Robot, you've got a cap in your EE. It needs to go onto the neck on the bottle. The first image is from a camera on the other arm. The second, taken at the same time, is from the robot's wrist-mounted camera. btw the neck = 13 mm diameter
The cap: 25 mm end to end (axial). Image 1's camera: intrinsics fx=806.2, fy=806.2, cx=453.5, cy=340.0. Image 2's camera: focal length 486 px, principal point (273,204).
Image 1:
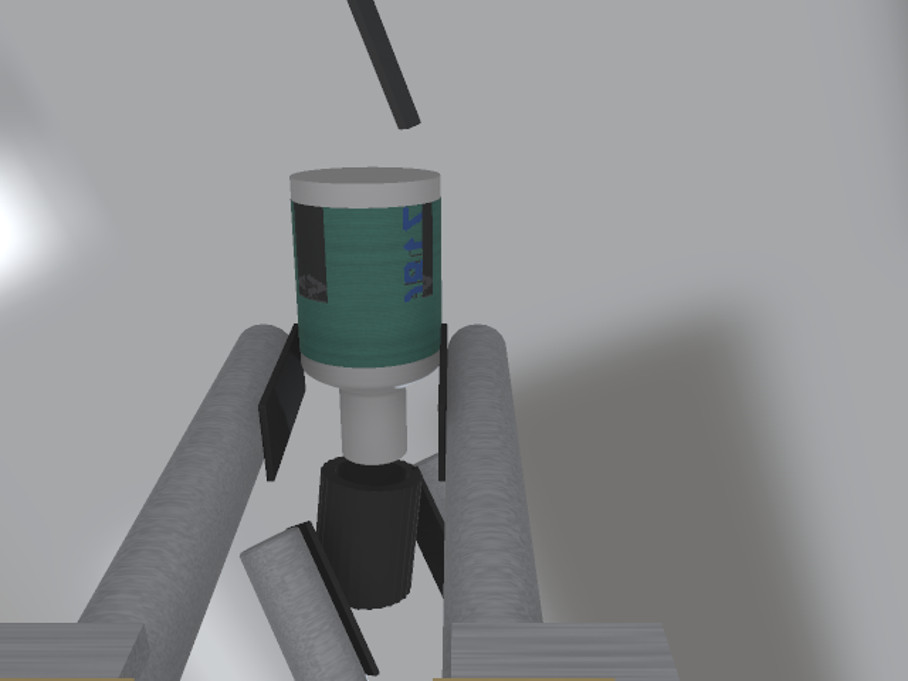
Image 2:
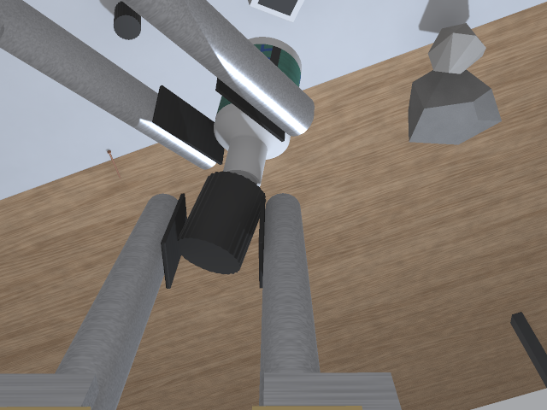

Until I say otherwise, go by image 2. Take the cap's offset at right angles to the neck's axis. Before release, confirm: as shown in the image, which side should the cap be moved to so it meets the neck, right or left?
Right

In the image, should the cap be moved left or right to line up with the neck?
Right

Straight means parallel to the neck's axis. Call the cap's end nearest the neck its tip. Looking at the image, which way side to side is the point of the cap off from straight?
Right

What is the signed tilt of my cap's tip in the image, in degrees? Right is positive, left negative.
9°
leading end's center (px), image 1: (371,471)
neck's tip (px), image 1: (374,451)
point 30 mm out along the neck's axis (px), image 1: (379,579)
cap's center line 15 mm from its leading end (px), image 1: (365,540)
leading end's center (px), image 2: (235,191)
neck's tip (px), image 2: (241,181)
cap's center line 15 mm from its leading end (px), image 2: (219,230)
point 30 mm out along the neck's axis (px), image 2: (222,264)
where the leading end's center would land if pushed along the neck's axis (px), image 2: (238,180)
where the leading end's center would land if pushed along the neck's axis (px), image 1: (371,452)

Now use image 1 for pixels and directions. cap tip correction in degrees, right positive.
-7

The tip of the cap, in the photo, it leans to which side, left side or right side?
right
